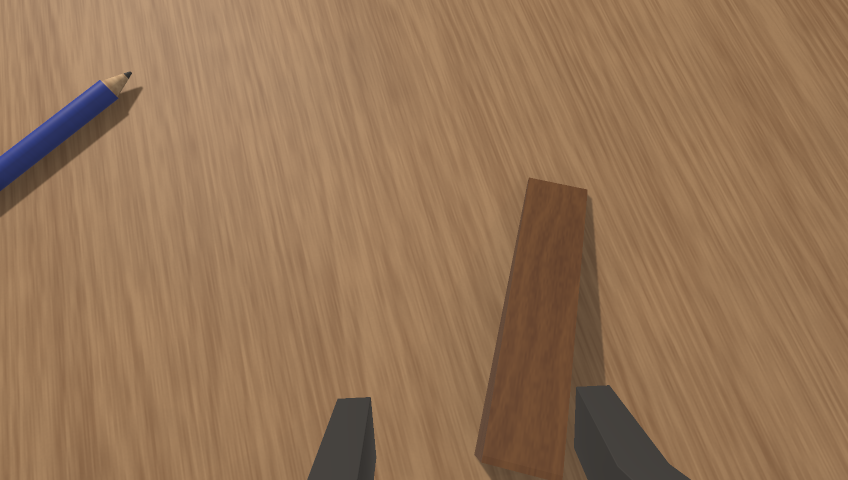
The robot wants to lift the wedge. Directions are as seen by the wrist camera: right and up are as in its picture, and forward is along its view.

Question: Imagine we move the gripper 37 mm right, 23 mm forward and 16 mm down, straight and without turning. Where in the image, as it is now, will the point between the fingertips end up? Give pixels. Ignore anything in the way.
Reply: [586, 449]

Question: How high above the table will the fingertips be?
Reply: 17 mm

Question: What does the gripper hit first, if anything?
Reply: The wedge

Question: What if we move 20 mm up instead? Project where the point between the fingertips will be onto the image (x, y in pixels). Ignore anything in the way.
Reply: [474, 349]
